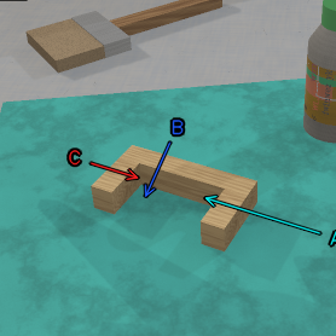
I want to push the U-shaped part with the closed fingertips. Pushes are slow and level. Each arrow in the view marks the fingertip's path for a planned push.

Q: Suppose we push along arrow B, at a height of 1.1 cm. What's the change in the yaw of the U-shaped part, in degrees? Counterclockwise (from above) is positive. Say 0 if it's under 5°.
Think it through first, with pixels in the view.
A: The push goes from (170, 142) to (145, 195).
In the view, it goes mostly down.
The center of mass is at (179, 188).
The push's line passes left of the center of mass.
Pushing down, left of the center of mass, turns it counterclockwise.
Answer: 37
